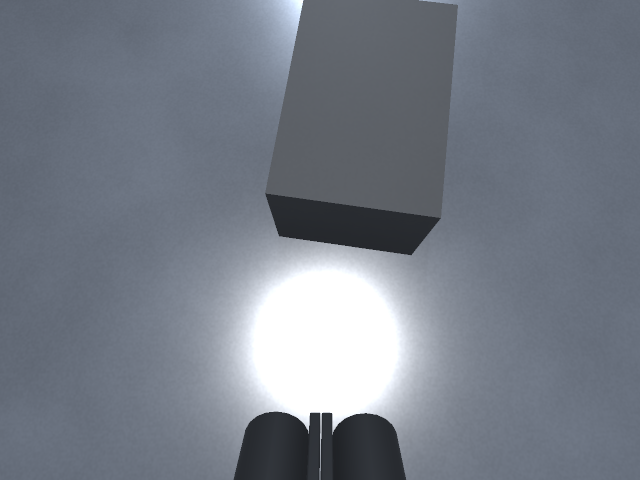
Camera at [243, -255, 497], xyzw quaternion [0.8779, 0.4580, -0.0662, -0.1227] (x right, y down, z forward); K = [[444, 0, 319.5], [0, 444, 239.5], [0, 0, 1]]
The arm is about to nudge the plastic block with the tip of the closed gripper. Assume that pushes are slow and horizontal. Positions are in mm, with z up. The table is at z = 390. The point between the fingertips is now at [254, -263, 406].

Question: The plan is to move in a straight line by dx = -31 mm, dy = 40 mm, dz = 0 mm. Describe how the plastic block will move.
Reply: It slides, and turns counterclockwise by about 10° (seen from above).

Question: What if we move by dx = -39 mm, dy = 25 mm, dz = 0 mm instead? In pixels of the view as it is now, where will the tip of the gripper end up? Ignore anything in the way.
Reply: [313, 210]

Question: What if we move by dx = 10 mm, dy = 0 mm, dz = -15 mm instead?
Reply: [347, 474]
